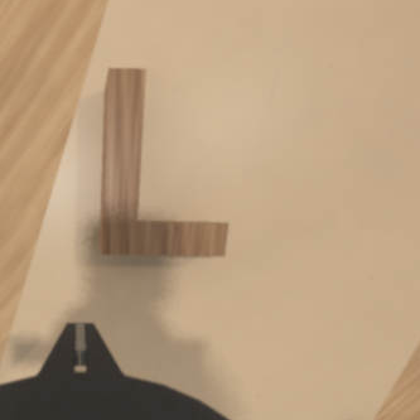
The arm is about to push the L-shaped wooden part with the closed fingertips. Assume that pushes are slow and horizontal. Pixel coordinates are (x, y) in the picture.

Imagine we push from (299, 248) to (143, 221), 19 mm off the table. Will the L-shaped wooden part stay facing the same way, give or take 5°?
No.
